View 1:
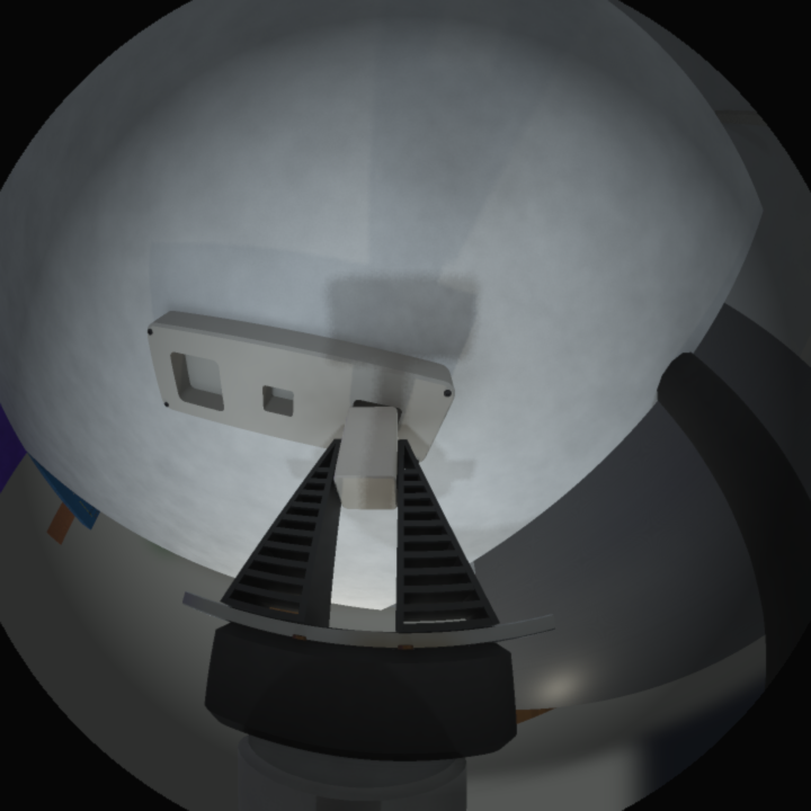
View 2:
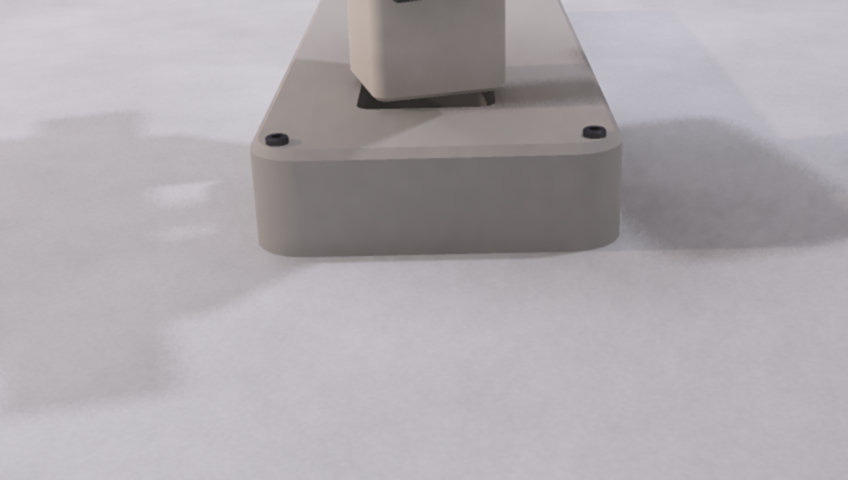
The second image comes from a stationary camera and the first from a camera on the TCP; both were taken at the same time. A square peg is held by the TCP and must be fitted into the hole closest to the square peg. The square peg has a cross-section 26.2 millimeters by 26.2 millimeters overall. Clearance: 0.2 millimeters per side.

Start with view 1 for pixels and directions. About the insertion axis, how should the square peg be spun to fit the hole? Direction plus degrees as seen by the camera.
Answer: CW 16°
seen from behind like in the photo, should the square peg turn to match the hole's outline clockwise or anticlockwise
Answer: clockwise
